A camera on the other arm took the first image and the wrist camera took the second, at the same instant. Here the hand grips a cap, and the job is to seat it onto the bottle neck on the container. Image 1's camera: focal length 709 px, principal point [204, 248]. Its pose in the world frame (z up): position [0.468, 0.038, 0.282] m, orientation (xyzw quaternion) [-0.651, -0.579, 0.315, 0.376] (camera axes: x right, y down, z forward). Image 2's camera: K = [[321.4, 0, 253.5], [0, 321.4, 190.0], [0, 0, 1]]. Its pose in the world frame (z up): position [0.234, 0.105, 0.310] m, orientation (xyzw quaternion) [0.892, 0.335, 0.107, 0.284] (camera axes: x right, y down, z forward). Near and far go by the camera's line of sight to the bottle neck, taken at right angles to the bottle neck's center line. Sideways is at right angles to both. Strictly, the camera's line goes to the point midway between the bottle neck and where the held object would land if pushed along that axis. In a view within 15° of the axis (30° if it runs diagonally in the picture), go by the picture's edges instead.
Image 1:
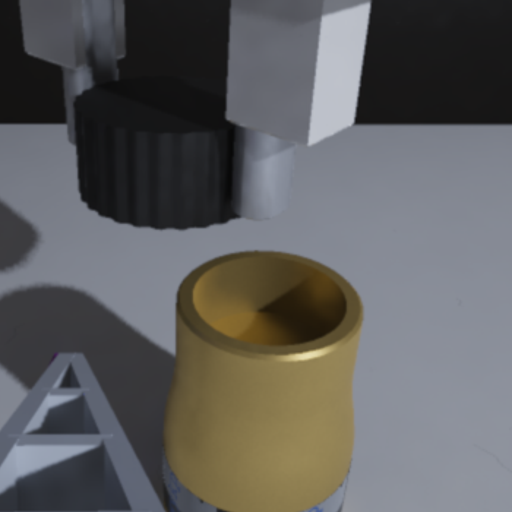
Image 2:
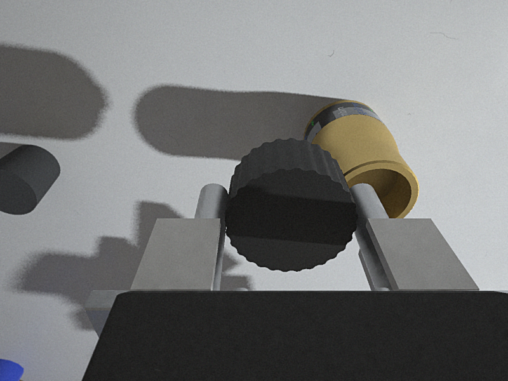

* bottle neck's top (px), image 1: [269, 297]
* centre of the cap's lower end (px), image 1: [171, 188]
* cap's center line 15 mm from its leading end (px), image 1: [171, 135]
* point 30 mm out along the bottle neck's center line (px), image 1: [279, 178]
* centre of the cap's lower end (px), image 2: [286, 190]
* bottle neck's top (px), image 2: [373, 200]
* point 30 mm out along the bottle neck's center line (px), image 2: [395, 245]
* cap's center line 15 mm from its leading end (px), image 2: [288, 211]
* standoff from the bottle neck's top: 9 mm
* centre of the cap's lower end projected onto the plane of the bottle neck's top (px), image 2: [284, 179]
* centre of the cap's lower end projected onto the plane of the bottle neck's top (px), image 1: [171, 217]

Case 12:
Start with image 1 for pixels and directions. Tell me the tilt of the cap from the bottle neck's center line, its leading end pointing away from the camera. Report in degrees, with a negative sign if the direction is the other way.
-2.7

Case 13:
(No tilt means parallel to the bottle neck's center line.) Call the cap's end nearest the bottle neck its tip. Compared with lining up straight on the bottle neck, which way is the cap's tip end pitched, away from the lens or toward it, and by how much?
Toward the lens, 2.7°

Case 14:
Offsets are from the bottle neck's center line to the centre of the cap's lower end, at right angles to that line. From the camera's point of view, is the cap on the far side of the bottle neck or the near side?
The far side

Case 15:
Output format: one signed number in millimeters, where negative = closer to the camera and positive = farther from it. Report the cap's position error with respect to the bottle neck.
36

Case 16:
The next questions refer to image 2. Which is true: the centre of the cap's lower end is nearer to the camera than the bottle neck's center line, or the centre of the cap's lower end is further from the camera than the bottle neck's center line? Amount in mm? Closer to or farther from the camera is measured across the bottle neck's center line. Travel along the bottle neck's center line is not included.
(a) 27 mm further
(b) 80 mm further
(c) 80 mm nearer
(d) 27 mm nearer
d

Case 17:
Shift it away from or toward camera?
Away
